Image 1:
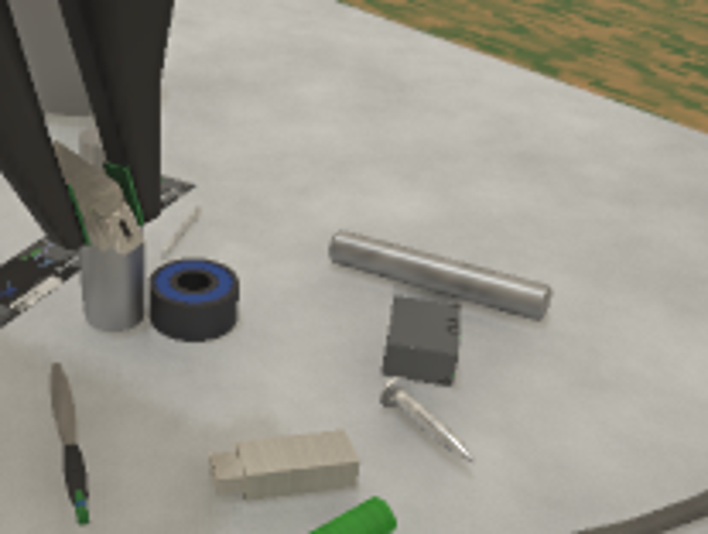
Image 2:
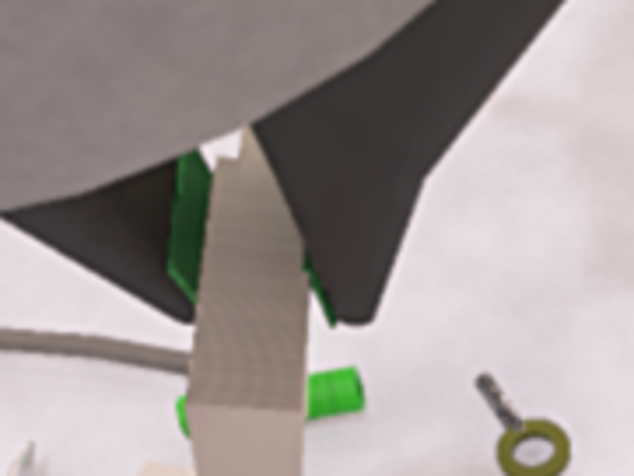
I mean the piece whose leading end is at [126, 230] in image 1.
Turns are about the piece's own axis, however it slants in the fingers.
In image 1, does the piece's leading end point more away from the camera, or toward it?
toward

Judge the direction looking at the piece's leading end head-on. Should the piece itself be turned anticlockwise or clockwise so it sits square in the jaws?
clockwise

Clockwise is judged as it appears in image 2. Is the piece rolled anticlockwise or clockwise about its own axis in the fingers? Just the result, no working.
clockwise

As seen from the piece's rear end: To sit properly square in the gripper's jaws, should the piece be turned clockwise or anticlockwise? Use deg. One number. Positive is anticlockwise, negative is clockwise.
+13

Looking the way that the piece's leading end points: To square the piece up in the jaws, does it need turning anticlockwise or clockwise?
anticlockwise
